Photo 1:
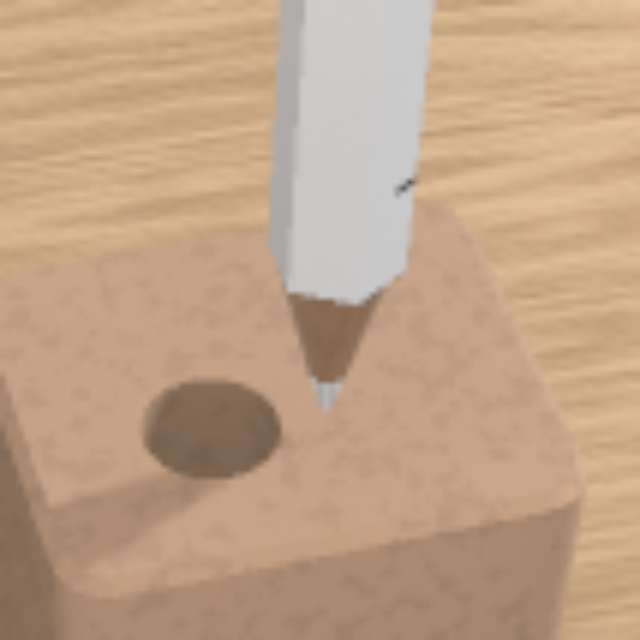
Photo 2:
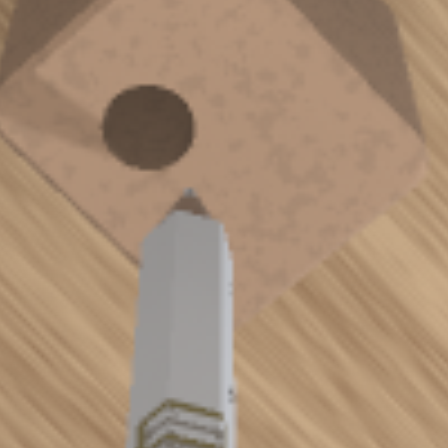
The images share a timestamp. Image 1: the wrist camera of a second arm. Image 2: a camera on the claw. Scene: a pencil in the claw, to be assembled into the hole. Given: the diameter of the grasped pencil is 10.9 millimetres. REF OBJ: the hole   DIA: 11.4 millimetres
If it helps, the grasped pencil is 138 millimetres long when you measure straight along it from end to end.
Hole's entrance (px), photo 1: (210, 428)
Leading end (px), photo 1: (325, 404)
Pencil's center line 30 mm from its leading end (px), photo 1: (348, 103)
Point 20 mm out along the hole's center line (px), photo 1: (216, 237)
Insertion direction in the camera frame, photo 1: [0.00, 0.57, 0.82]
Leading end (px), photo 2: (189, 192)
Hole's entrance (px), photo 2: (148, 127)
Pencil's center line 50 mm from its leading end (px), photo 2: (182, 410)
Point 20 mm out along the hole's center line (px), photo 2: (142, 198)
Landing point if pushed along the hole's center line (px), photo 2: (189, 185)
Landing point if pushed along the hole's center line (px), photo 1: (323, 421)
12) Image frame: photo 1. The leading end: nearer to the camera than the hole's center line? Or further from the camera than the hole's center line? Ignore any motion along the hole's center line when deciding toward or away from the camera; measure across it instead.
Further
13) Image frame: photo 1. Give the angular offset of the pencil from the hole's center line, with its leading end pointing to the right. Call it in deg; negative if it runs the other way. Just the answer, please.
-0.2
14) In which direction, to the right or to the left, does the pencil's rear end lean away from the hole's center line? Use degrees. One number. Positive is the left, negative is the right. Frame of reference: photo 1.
-0.2
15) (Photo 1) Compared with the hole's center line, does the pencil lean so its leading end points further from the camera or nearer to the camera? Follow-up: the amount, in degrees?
Further, 0.1 degrees
